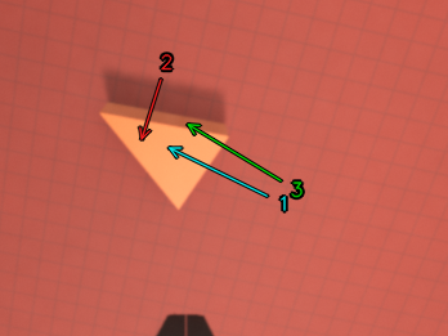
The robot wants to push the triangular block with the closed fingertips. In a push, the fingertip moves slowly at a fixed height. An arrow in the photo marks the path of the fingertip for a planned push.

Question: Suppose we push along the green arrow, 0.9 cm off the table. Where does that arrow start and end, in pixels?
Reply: From (281, 180) to (188, 124)

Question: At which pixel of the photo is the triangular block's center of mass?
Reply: (170, 146)

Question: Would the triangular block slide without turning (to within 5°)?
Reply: No
